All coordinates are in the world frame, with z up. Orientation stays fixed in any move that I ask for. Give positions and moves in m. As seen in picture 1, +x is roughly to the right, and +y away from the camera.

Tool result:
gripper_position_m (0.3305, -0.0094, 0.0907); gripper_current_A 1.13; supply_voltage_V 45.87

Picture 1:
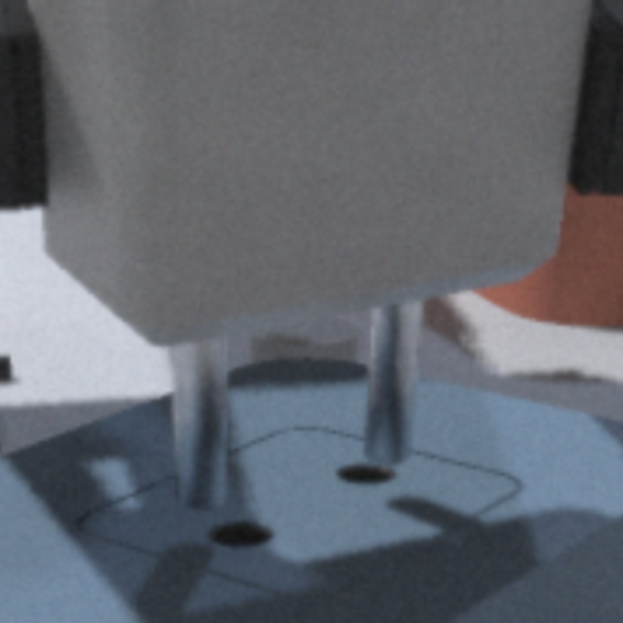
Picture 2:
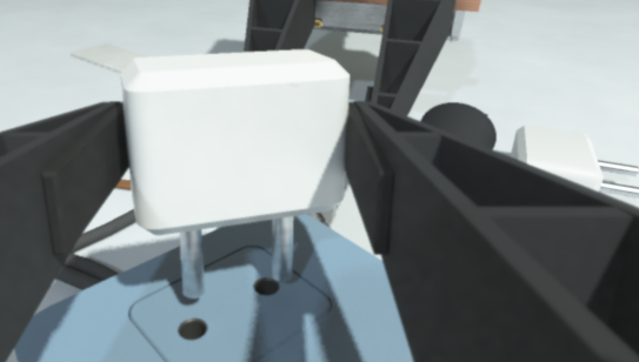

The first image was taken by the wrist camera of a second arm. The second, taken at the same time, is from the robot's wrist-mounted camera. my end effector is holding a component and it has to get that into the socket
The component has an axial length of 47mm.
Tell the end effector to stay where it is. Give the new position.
(0.3305, -0.0094, 0.0907)
